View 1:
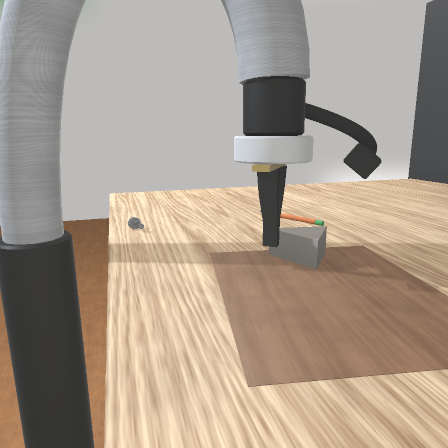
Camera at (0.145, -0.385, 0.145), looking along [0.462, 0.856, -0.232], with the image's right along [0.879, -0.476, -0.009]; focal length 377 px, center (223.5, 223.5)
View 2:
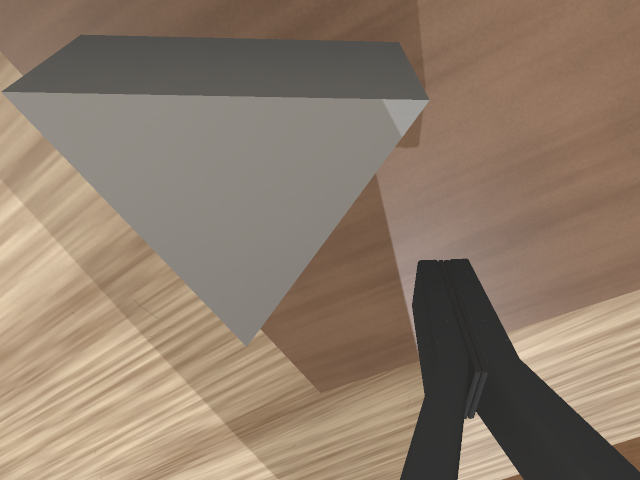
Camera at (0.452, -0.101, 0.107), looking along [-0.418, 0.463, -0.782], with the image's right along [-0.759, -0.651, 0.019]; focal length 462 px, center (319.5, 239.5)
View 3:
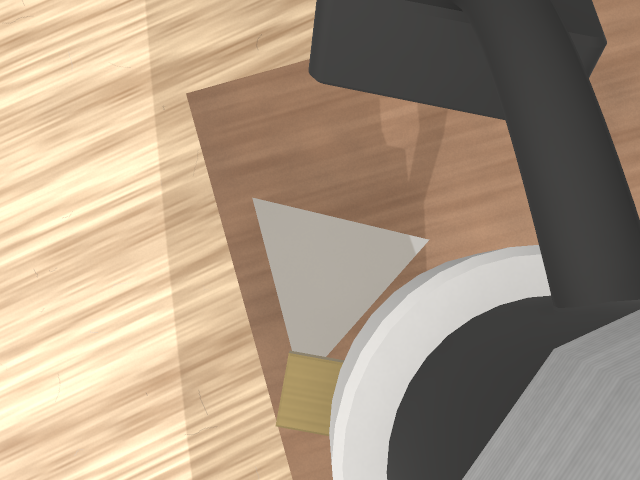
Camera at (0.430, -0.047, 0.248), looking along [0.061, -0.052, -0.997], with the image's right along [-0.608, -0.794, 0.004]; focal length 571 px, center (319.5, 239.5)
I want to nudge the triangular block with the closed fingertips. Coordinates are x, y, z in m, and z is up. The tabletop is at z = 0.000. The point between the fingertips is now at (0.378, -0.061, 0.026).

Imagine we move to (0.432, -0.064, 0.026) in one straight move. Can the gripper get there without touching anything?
No
